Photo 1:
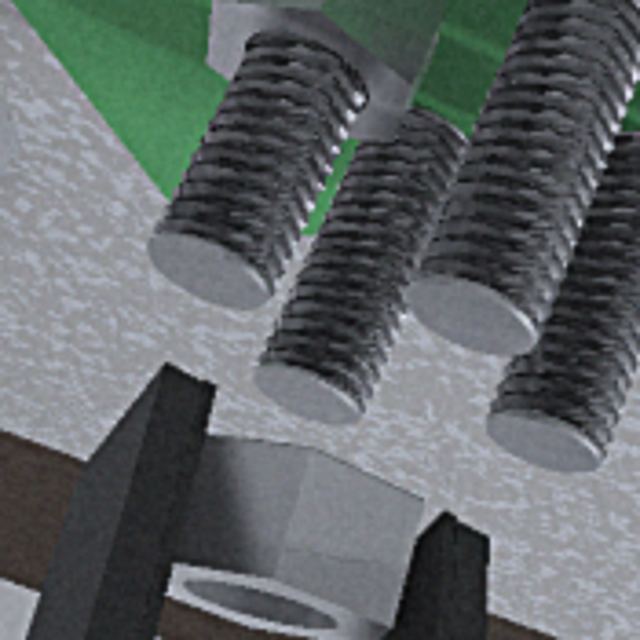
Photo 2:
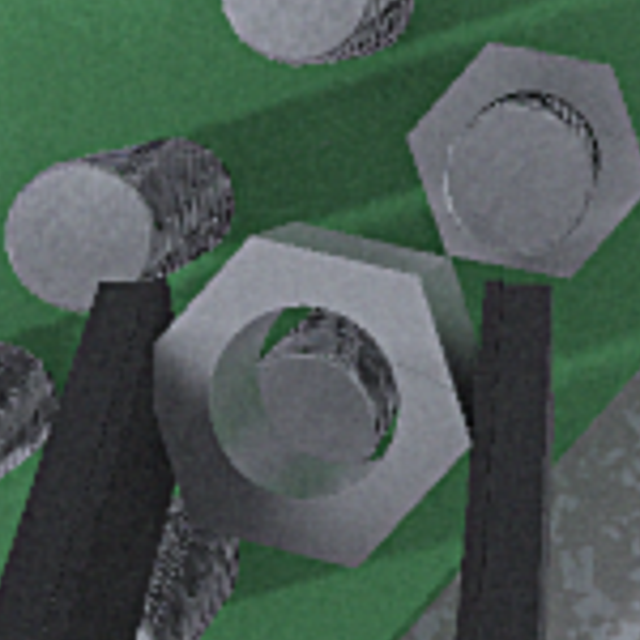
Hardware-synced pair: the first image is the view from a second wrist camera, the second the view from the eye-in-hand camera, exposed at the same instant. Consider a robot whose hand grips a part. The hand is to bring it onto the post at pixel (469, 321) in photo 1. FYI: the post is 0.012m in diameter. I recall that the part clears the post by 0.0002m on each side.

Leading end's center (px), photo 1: (297, 480)
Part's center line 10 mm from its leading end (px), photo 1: (261, 602)
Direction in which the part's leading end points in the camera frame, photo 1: [0.22, -0.90, 0.38]
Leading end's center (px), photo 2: (345, 375)
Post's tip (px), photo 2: (301, 427)
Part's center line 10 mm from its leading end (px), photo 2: (304, 402)
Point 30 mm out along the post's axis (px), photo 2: (224, 528)
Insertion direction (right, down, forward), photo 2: [-0.02, -0.06, 1.00]
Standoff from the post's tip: 16.3 mm
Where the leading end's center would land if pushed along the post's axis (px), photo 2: (374, 337)
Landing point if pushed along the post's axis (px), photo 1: (373, 307)

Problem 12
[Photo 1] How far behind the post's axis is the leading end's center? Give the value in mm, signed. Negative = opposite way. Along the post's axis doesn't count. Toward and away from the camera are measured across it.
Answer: 4.9

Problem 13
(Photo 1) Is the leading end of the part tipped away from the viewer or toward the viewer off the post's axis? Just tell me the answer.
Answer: Toward

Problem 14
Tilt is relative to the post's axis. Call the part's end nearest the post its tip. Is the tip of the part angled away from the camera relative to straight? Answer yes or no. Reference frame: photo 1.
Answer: no

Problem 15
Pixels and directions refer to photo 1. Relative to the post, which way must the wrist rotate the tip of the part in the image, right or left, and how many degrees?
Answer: Right, 7 degrees

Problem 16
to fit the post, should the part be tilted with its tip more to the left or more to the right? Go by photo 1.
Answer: right

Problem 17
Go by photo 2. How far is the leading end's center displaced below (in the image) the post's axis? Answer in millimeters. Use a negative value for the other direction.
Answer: -7.1

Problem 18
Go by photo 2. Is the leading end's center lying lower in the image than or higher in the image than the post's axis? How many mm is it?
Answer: 7.1 mm higher

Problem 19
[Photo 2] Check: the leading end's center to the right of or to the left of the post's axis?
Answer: Right

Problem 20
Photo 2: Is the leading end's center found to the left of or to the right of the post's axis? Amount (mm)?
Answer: 5.7 mm right
